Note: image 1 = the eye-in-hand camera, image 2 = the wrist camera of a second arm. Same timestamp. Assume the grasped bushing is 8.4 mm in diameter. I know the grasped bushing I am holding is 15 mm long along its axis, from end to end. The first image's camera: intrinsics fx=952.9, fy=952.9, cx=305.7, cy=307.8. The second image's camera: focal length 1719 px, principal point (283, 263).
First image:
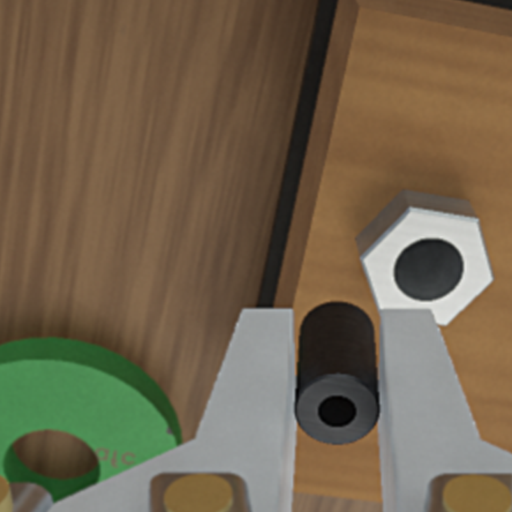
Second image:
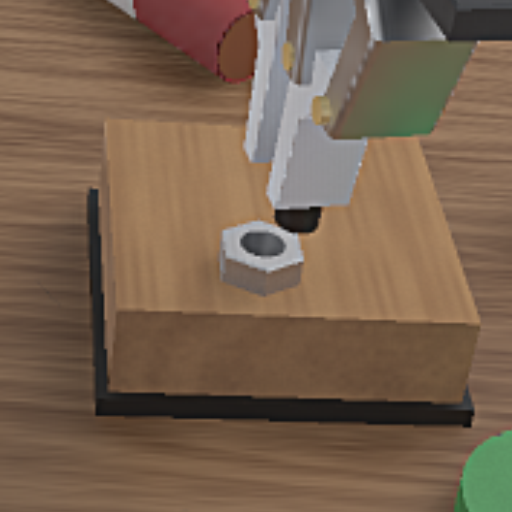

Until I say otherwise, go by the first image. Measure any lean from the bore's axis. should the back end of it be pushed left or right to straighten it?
right
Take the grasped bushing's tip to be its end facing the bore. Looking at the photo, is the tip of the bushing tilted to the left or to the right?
To the right.
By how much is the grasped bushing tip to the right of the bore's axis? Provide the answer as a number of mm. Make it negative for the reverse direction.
-12.4
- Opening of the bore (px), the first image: (428, 270)
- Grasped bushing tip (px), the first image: (336, 334)
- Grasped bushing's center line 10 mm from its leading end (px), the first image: (337, 384)
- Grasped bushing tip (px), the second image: (296, 220)
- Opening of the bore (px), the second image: (262, 243)
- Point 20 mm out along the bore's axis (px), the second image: (276, 155)
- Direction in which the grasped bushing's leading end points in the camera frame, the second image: [-0.16, 0.76, 0.62]
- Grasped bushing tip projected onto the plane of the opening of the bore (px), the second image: (286, 281)
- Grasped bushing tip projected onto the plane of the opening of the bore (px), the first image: (327, 277)
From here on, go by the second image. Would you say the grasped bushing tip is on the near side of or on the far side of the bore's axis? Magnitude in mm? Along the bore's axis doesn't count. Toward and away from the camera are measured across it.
Near side, 11.4 mm
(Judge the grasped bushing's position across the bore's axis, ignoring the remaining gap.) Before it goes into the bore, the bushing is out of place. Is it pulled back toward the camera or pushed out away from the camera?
Pulled back
